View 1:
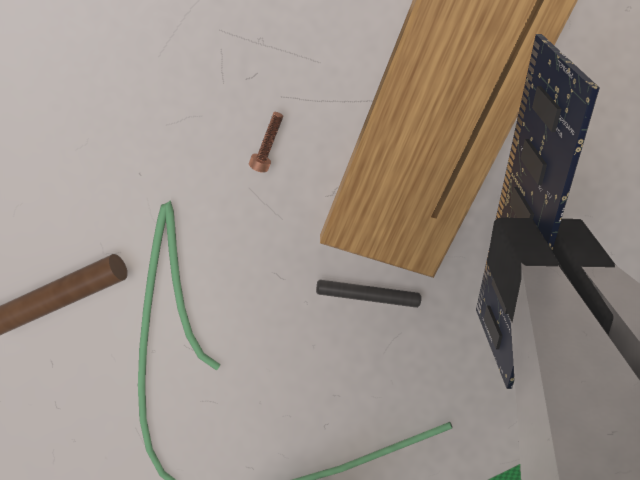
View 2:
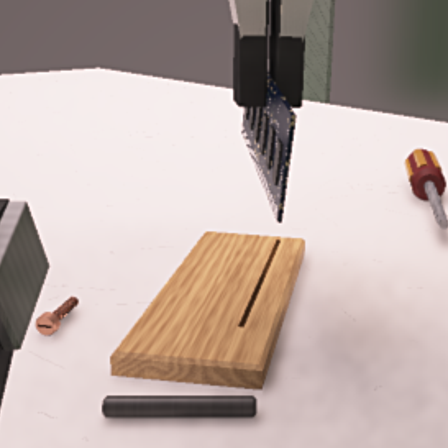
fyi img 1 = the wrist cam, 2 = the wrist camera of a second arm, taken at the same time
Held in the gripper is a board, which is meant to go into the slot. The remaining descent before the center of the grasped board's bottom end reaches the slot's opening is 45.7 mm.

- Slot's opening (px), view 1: [488, 106]
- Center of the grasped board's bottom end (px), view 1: [503, 191]
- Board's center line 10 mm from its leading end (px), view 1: [514, 211]
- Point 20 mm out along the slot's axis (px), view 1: [502, 126]
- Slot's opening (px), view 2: [262, 277]
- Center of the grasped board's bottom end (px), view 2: [258, 171]
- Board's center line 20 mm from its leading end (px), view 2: [264, 117]
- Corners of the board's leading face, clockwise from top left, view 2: [241, 134], [245, 135], [280, 220], [275, 219]
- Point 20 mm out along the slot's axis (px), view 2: [263, 229]
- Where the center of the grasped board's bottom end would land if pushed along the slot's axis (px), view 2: [256, 287]
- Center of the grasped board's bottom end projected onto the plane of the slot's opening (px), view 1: [471, 135]

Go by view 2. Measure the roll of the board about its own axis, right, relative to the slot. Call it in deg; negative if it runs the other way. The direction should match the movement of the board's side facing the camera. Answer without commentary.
+18

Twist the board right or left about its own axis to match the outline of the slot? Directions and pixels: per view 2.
Left

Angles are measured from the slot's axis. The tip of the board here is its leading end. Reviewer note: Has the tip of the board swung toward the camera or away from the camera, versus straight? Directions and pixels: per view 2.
The tip has swung 6° away from the camera.

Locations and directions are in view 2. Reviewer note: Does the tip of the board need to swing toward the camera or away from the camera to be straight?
The tip needs to swing 6° toward the camera.

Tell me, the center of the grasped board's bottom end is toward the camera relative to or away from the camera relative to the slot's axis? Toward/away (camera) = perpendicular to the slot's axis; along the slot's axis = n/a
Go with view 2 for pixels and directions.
Toward

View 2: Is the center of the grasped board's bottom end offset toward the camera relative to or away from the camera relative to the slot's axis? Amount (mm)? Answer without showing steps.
Toward, 11.0 mm

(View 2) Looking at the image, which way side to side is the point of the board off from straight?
Left

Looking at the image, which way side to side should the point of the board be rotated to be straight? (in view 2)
Right

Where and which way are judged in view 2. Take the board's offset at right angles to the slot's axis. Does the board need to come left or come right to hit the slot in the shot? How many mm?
Right, 2.4 mm
